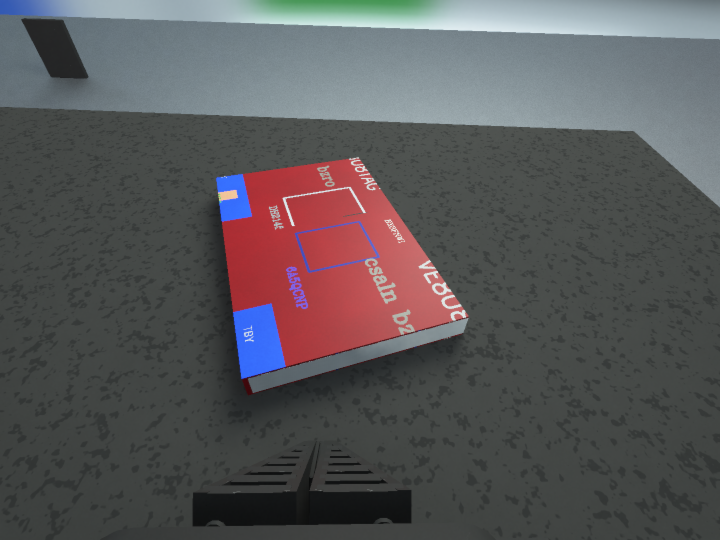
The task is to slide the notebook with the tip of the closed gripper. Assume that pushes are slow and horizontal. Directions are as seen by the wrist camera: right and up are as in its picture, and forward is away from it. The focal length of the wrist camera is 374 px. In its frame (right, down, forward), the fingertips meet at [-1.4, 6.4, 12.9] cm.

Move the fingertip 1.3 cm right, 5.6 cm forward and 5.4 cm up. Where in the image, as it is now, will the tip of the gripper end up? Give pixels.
[358, 291]

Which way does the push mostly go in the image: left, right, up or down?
up

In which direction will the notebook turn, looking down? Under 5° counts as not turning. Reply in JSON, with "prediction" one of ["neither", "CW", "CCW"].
{"prediction": "CCW"}
